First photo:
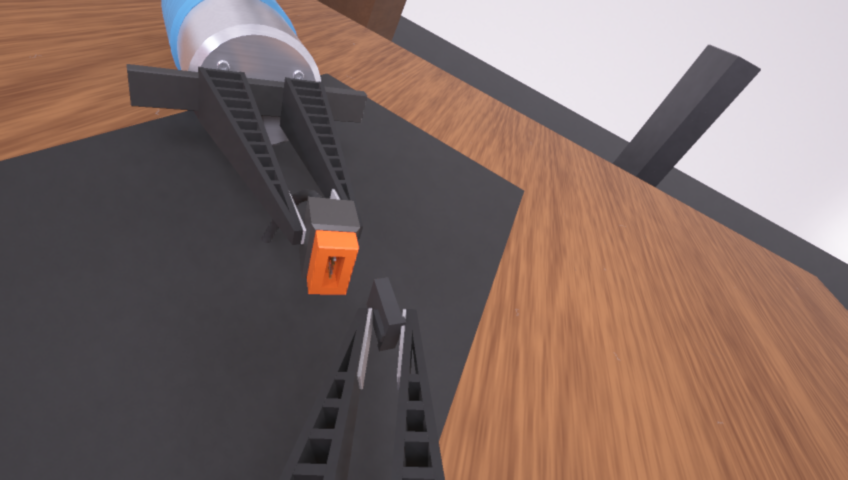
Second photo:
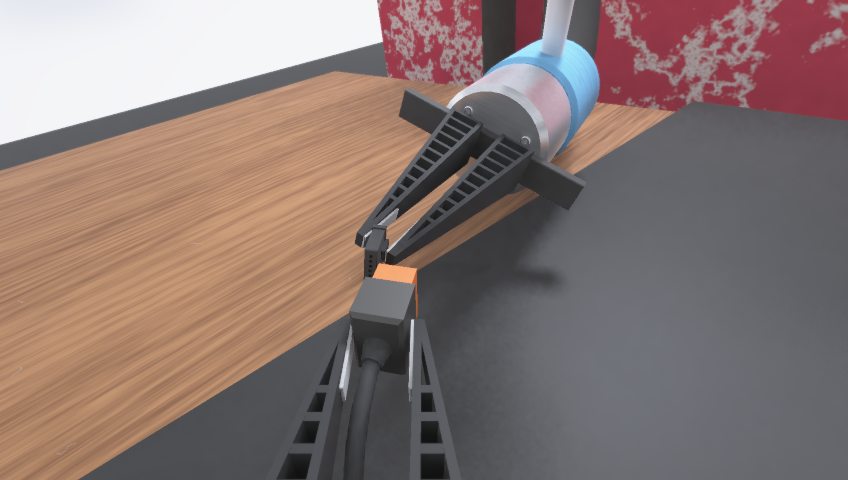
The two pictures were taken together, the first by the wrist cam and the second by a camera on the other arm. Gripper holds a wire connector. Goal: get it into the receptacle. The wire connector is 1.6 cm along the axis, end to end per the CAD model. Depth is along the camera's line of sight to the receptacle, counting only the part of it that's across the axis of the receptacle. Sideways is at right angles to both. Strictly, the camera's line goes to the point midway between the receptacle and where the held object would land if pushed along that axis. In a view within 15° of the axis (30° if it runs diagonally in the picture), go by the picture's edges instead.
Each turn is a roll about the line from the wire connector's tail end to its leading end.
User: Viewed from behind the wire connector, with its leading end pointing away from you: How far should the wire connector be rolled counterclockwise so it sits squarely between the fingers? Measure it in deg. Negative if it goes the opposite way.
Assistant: +16
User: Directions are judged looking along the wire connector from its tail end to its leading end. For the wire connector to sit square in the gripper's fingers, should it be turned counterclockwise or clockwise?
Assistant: counterclockwise
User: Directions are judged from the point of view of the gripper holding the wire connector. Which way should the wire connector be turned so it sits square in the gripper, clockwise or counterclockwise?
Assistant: counterclockwise
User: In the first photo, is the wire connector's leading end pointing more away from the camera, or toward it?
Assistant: away
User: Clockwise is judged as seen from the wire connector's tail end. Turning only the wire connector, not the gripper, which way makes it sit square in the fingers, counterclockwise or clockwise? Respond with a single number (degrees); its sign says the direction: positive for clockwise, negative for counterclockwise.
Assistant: -16
